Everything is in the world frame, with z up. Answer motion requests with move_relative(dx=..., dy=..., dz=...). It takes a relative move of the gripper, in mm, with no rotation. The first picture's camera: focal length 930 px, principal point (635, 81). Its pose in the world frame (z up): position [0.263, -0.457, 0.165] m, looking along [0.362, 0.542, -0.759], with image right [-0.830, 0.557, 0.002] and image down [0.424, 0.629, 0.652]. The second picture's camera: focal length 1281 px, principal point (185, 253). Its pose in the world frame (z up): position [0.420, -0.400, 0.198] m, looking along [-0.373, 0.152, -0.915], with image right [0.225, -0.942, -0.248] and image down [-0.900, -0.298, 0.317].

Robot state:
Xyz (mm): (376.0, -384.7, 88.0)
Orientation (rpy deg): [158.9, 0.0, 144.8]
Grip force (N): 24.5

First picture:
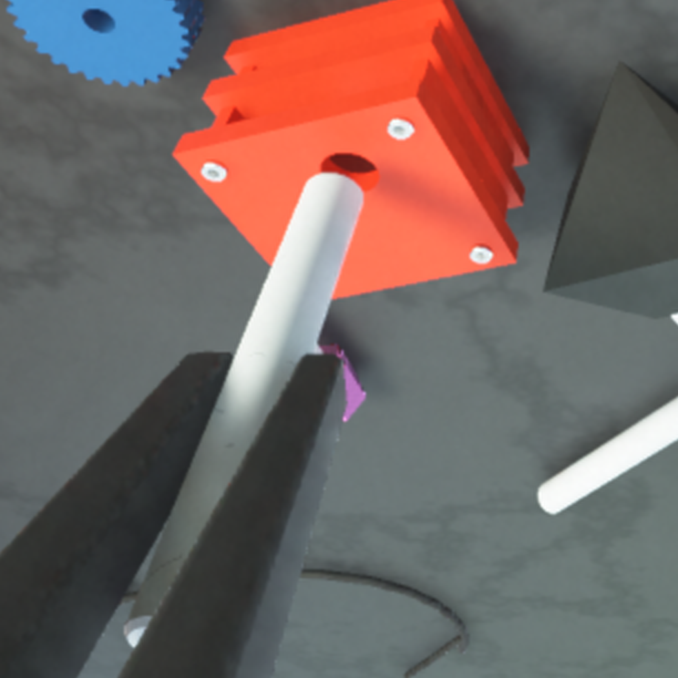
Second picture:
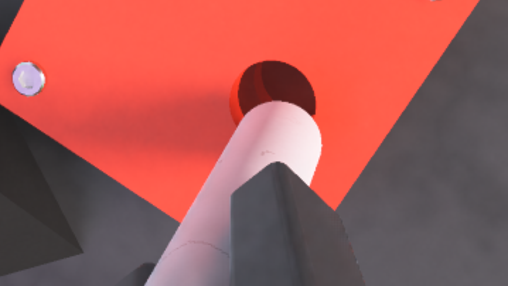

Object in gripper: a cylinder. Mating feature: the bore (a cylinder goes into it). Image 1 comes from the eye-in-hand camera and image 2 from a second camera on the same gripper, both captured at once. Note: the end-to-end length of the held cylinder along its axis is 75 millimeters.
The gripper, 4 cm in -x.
move_relative(dx=-40.0, dy=0.0, dz=0.0)
